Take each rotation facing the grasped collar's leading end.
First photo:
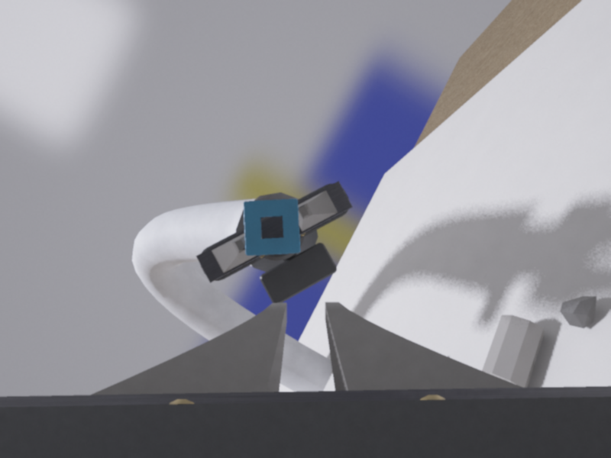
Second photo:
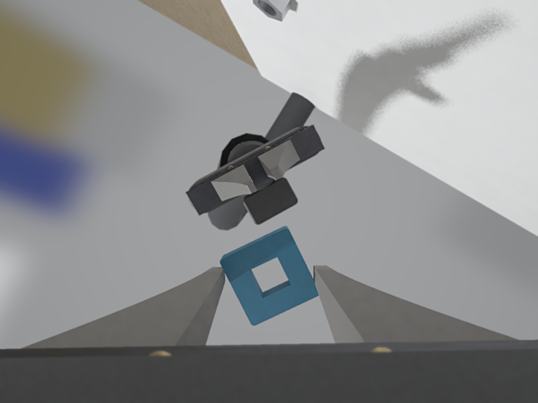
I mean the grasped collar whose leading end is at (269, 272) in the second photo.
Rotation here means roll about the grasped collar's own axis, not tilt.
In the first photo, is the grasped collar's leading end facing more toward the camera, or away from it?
Toward
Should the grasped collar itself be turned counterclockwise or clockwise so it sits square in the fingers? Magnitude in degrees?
Counterclockwise, 25°
